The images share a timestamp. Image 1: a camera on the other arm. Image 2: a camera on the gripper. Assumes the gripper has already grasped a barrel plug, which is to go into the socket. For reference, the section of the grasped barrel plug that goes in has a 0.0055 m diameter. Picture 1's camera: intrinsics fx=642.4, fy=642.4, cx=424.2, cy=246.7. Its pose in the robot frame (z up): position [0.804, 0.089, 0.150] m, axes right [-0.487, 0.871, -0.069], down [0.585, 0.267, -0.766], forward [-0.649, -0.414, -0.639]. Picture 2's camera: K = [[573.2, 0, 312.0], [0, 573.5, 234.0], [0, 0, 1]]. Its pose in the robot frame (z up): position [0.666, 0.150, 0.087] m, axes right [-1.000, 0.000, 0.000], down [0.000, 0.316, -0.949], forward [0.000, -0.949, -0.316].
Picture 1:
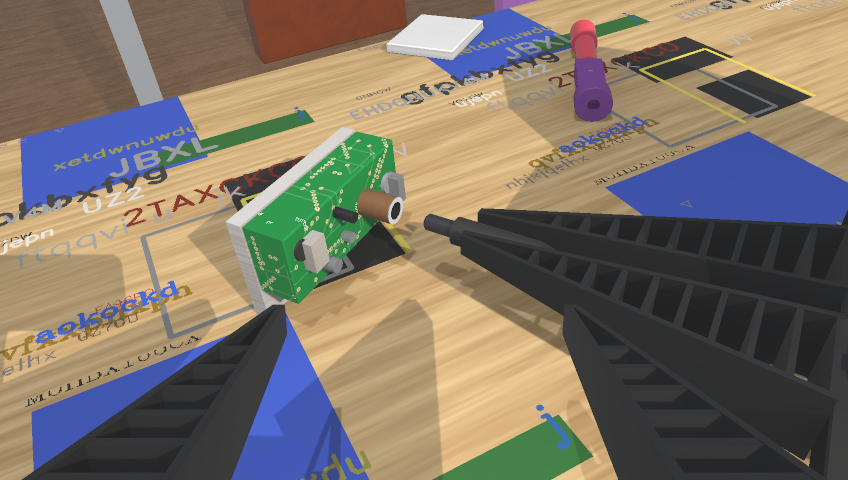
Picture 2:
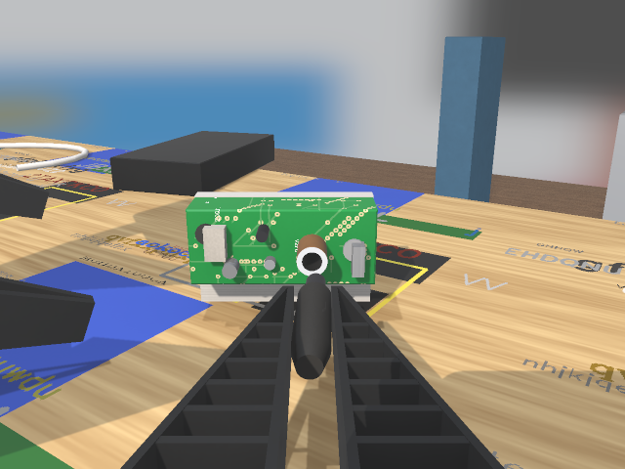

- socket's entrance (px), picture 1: x=395, y=210
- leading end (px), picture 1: x=426, y=221
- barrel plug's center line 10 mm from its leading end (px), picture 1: x=453, y=229
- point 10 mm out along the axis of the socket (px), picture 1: x=422, y=218
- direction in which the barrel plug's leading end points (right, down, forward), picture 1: [-0.85, -0.29, 0.44]
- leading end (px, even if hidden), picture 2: x=315, y=281
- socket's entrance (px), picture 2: x=312, y=261
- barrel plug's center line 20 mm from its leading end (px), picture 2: x=313, y=312
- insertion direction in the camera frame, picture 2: [0.00, -0.32, 0.95]
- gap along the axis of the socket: 10.7 mm
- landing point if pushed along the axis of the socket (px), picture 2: x=315, y=267
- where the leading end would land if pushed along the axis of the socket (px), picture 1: x=398, y=212

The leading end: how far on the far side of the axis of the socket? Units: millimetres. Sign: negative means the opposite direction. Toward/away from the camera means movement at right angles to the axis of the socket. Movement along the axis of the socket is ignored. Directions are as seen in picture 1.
1.9
